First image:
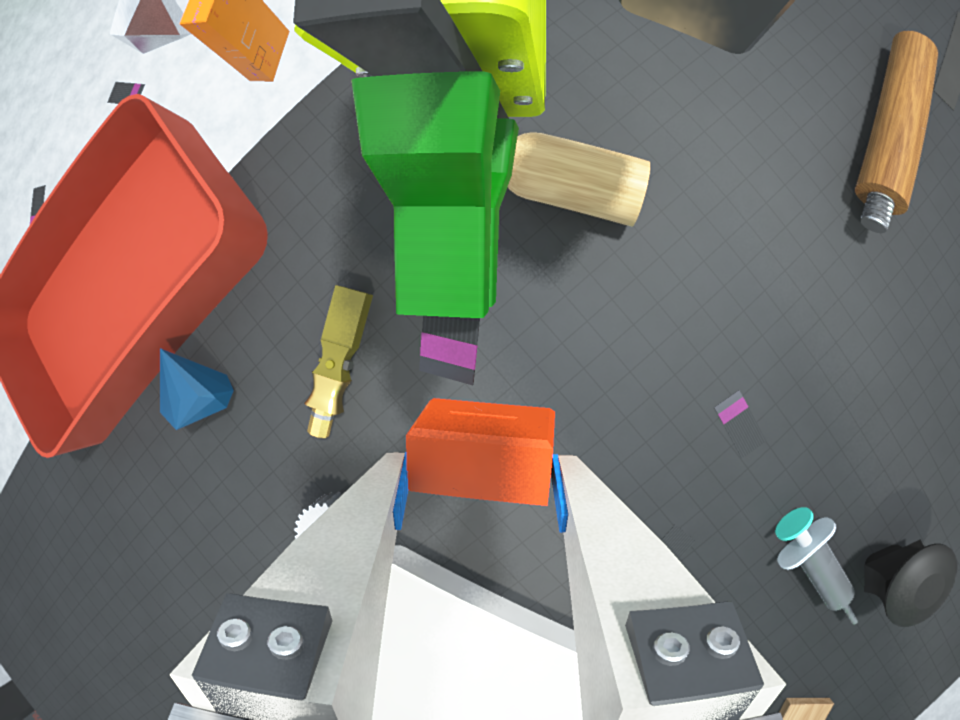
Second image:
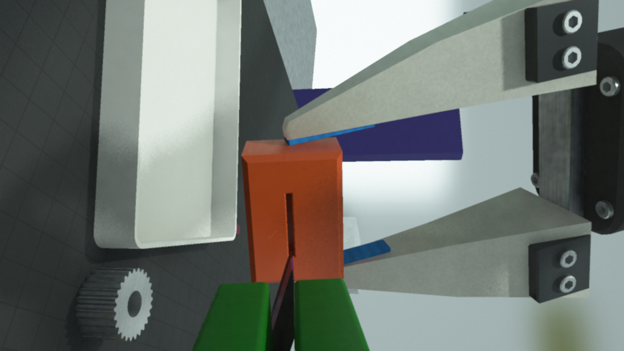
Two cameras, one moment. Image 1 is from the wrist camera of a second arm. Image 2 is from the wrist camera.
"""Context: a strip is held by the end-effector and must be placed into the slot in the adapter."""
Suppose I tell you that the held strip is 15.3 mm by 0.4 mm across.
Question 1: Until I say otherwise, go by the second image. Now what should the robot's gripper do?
Tilt the strip's back end 4 degrees away from the camera, pivoting on its tip. Turn it 19 degrees counterclockwise, as seen from its back end. Move the strip 1.9 mm right and 10.1 mm toward the camera. Then guide it straight in.
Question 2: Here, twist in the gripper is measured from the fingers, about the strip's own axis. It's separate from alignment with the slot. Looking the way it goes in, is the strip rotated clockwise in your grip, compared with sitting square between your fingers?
Yes
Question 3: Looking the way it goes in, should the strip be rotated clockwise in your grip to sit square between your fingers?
No
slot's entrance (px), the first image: (483, 415)
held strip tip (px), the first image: (445, 377)
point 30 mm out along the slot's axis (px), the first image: (488, 292)
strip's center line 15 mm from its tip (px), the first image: (450, 318)
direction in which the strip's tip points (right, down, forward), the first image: [-0.10, 0.95, 0.30]
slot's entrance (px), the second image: (290, 226)
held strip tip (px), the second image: (281, 281)
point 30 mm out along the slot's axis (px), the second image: (291, 294)
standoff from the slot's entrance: 8.1 mm
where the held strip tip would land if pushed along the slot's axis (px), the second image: (282, 264)
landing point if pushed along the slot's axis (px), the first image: (445, 408)
